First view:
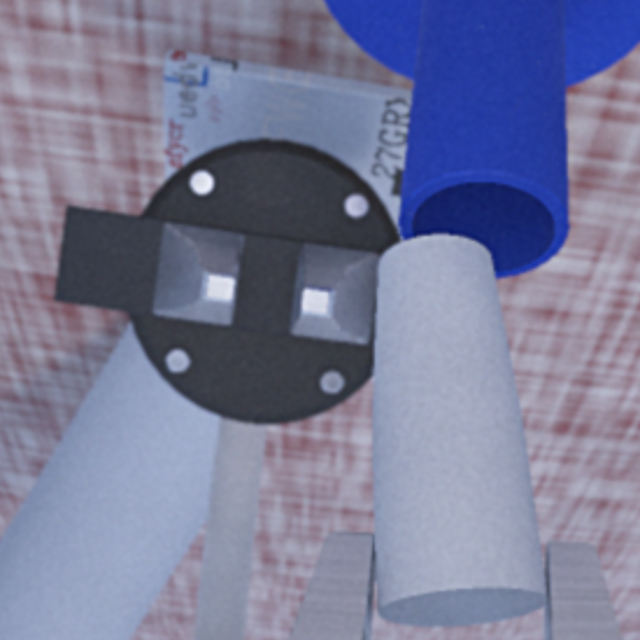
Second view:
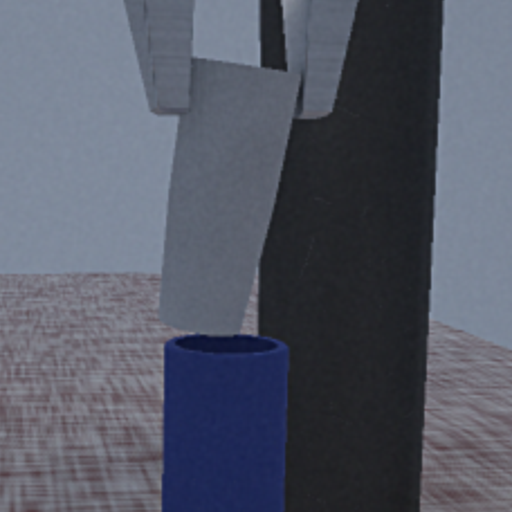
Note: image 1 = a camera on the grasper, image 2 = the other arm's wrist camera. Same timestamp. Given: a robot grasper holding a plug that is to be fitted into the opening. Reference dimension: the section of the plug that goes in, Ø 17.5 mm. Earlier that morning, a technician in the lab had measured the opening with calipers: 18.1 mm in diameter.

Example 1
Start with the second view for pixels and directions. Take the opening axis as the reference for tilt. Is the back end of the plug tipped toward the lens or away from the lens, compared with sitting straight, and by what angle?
Toward the lens, 4°
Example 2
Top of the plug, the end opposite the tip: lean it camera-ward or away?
Away
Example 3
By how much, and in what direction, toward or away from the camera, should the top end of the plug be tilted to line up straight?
4° away from the camera
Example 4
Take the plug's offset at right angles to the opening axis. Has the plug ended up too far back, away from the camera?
No
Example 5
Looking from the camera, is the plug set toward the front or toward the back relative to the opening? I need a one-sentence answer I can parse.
It is set toward the front.
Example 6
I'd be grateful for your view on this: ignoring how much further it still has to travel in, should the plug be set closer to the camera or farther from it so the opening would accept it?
farther
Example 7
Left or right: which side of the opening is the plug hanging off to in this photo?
left
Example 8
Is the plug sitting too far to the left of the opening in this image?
Yes
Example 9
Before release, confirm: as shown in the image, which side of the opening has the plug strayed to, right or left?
Left
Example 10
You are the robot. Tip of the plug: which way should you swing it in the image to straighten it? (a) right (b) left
a
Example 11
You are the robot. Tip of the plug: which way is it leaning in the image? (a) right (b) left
b
